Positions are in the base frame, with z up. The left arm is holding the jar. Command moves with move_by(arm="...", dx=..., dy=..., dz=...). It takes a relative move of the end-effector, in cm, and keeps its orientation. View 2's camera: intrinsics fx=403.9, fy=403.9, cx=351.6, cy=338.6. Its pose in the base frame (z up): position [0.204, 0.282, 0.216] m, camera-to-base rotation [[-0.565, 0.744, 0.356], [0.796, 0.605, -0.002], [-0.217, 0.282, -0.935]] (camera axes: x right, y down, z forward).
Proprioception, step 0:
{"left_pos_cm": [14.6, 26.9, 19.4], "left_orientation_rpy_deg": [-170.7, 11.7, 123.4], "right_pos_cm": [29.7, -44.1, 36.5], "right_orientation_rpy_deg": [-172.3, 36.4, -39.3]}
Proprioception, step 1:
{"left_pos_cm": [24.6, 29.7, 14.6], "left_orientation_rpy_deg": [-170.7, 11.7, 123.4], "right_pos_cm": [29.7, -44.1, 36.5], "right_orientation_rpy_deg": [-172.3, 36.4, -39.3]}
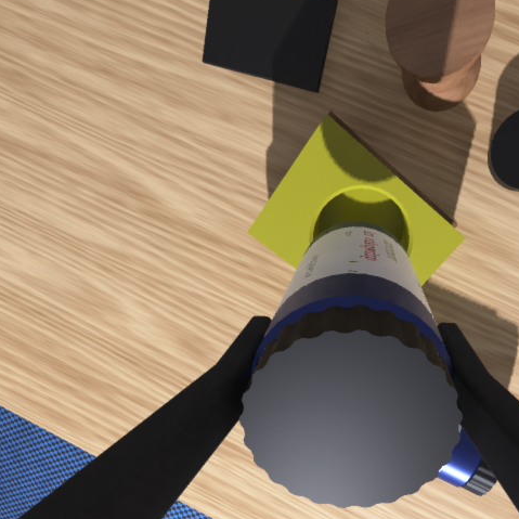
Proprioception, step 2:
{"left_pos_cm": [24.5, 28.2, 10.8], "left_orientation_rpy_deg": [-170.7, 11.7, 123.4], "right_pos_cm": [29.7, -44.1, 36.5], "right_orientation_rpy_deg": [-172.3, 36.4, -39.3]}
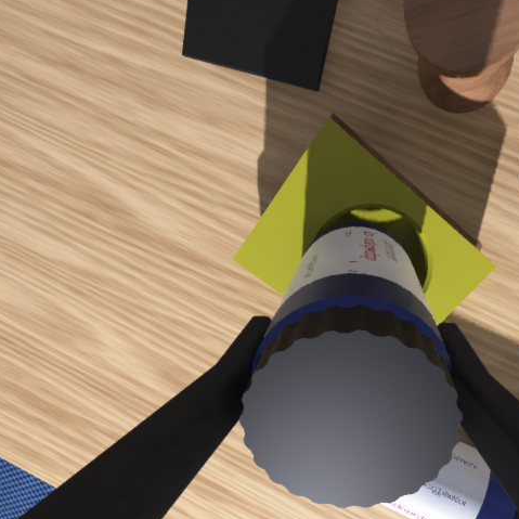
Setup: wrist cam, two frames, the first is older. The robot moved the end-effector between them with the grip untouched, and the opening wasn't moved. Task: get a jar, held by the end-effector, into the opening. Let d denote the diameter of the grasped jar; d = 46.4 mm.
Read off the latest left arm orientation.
[-170.7, 11.7, 123.4]
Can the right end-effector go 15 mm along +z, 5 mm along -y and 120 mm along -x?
move_by(arm="right", dx=-12.0, dy=-0.5, dz=1.5)
